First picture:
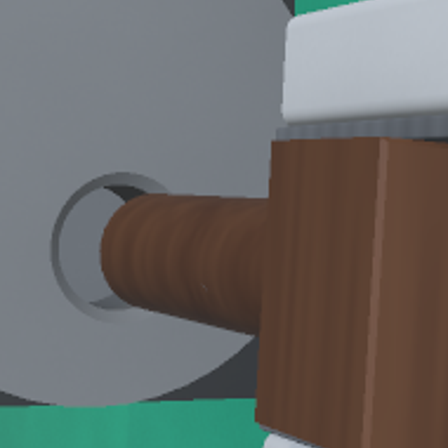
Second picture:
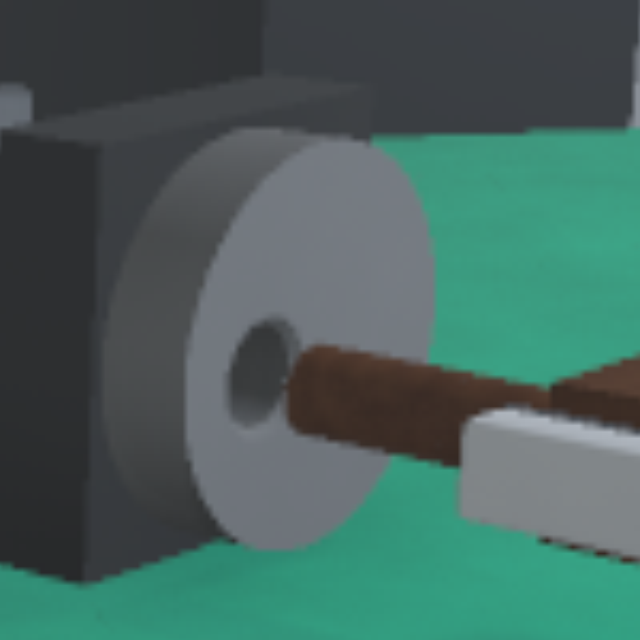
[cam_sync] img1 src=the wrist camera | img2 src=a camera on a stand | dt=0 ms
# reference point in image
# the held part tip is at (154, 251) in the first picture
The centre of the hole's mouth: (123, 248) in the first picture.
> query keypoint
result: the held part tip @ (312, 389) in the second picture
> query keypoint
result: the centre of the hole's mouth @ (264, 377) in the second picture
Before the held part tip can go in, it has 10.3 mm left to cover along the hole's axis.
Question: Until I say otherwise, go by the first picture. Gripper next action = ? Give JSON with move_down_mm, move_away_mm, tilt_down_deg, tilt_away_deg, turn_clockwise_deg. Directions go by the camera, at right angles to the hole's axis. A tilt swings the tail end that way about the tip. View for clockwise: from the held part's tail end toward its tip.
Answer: {"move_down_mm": 0.0, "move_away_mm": -0.3, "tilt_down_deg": -1, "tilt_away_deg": 0, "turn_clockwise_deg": 0}

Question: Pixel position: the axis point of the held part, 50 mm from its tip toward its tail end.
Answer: (347, 279)

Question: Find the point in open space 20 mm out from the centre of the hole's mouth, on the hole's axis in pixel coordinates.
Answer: (182, 254)

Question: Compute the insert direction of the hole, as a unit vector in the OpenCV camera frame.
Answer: [-0.54, -0.01, 0.84]

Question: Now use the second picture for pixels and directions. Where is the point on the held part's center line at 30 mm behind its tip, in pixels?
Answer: (458, 419)

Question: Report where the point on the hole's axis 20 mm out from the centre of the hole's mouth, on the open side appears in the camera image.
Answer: (358, 396)

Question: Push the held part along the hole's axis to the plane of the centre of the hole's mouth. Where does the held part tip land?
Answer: (264, 379)

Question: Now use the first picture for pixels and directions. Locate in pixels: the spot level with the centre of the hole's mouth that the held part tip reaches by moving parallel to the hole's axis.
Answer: (126, 248)
